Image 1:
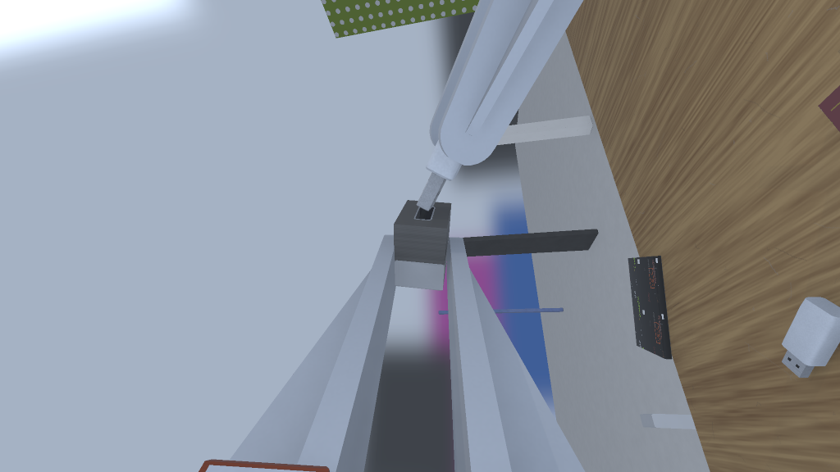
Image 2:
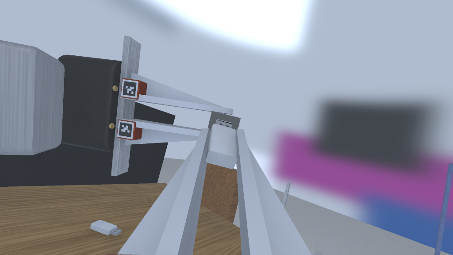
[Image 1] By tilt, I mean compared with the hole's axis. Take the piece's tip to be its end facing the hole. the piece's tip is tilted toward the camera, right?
yes
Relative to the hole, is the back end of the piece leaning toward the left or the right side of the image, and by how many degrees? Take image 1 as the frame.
Toward the right side, 24 degrees
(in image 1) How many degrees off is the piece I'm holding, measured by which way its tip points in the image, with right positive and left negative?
-24°
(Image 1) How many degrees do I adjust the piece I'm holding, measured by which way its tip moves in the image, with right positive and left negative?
24°
